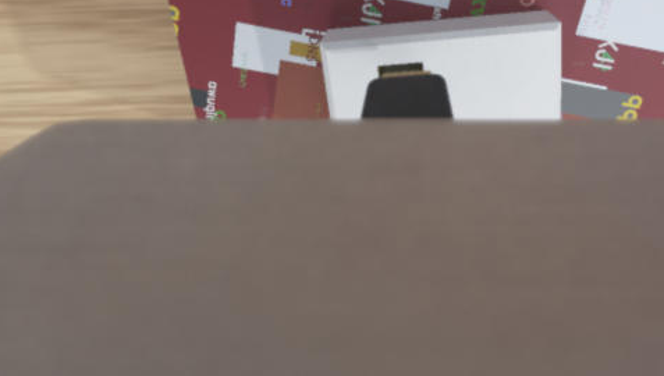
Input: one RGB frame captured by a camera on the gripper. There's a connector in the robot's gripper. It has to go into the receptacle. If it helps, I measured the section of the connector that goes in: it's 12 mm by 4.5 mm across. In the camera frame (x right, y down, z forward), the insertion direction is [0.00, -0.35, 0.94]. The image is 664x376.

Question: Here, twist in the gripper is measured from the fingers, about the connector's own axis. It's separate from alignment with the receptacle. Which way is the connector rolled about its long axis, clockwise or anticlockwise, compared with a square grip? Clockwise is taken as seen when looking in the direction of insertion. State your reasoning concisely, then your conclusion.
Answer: Across its tip, its midline runs from x=383, y=82 to x=431, y=78
Square in the fingers, that would run from x=383, y=80 to x=432, y=80
So it's rolled about 5° anticlockwise
So: anticlockwise
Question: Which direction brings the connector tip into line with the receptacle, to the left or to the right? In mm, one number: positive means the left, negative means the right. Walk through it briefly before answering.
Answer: Tip at x=407, y=80, receptacle at x=400, y=72
Gap along the axis ≈ 10.3 mm
Pushed straight in, it lands at x=407, y=68
Its miss has a component of 6.7 px to the right
Scale that way ≈ 3.8 px/mm
Offset = 6.7 / 3.8 = 1.8 mm
So: +1.8
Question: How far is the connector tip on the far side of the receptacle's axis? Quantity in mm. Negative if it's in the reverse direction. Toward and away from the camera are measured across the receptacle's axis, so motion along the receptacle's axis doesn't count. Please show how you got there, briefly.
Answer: Tip at x=407, y=80, receptacle at x=400, y=72
Gap along the axis ≈ 10.3 mm
Pushed straight in, it lands at x=407, y=68
Its miss has a component of 4.1 px nearer to the camera
Scale that way ≈ 3.64 px/mm
Offset = 4.1 / 3.64 = 1.1 mm
So: -1.1
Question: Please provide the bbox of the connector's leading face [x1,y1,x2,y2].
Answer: [382, 69, 432, 90]
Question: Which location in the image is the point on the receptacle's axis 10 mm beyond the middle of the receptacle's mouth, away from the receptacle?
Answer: x=400, y=84
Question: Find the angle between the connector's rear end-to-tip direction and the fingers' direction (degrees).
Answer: 0°
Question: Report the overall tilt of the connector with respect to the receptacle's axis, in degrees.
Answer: 0°
